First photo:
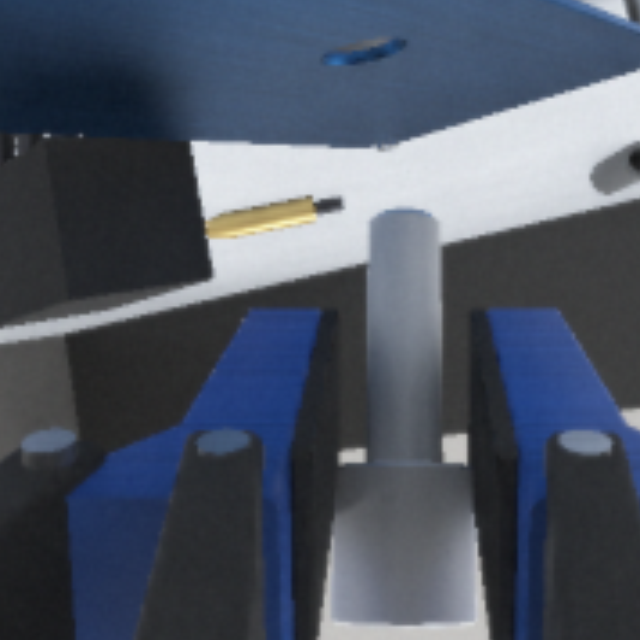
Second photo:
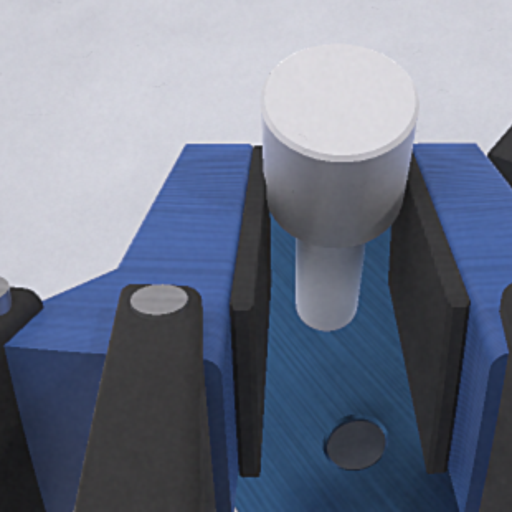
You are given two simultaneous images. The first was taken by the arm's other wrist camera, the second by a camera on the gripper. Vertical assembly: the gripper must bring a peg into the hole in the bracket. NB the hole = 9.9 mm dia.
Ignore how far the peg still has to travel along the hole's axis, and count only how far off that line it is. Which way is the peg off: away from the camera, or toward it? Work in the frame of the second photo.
away
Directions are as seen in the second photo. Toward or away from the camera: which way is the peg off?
Away from the camera
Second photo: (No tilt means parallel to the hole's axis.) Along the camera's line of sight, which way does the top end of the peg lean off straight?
Toward the camera
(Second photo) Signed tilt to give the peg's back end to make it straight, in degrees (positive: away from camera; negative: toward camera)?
+14°
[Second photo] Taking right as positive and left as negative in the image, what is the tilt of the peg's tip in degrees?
-9°
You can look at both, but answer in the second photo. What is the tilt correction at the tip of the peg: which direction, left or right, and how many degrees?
Right, 9°
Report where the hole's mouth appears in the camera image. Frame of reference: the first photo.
(363, 52)
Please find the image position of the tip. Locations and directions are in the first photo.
(404, 216)
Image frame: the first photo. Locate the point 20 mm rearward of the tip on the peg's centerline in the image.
(404, 367)
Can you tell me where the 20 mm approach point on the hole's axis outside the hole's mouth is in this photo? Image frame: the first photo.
(396, 211)
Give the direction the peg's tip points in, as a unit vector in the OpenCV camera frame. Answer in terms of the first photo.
[0.00, -0.94, 0.34]
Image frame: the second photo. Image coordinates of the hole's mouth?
(355, 441)
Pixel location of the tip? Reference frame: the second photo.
(326, 306)
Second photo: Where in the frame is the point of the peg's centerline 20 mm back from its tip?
(330, 241)
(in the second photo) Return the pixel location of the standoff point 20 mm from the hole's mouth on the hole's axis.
(335, 381)
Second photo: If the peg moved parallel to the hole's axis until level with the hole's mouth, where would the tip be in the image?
(345, 370)
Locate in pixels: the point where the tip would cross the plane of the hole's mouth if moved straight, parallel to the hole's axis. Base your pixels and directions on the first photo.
(375, 76)
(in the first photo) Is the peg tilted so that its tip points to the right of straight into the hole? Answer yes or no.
yes
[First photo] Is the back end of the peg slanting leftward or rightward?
It slants leftward.
